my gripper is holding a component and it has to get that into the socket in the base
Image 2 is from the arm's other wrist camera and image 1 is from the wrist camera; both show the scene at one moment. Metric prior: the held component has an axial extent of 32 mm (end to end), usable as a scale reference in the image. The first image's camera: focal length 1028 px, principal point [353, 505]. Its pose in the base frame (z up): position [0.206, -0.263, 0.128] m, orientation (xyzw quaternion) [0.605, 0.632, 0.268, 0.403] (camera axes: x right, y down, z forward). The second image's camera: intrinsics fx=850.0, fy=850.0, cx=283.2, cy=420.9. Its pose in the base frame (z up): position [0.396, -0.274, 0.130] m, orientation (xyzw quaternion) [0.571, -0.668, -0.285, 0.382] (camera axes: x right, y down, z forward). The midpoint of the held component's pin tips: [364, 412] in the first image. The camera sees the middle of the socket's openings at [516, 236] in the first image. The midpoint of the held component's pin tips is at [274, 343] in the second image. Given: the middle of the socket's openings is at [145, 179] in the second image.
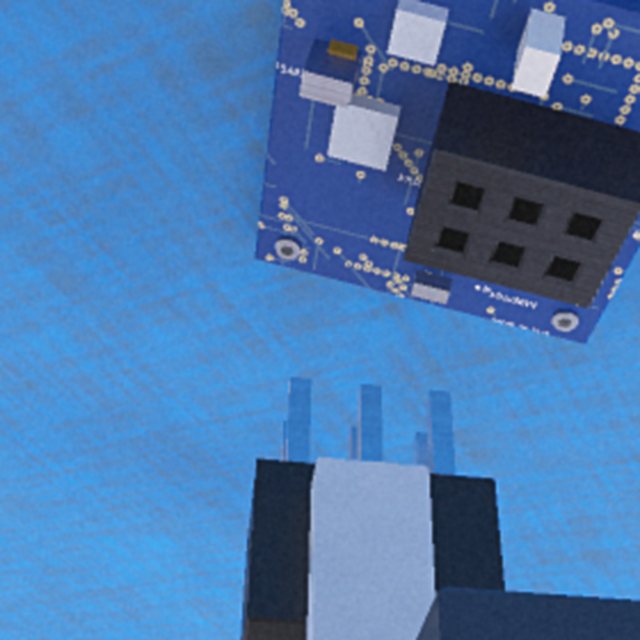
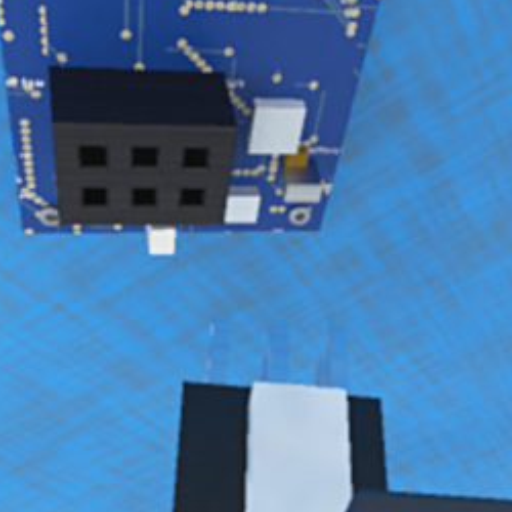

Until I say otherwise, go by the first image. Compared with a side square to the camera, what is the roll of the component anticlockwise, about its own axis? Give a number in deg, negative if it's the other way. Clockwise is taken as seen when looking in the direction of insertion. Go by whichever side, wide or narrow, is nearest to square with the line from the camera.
-9
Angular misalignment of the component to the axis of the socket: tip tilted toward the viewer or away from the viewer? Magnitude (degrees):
1° away
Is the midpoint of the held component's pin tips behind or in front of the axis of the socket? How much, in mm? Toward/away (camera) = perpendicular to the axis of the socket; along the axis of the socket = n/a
1.3 mm in front
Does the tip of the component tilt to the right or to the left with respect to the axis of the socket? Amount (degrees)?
11° left
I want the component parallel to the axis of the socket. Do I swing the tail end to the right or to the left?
Left
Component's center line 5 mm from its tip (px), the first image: [364, 446]
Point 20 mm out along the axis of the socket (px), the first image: [500, 345]
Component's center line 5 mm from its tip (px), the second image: [274, 371]
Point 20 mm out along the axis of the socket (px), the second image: [158, 269]
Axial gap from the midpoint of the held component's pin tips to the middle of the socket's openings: 35.3 mm
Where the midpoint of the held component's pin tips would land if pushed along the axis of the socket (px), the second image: [236, 178]
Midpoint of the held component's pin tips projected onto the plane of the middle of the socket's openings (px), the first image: [410, 210]
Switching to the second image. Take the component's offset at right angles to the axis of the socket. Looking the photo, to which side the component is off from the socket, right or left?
Right
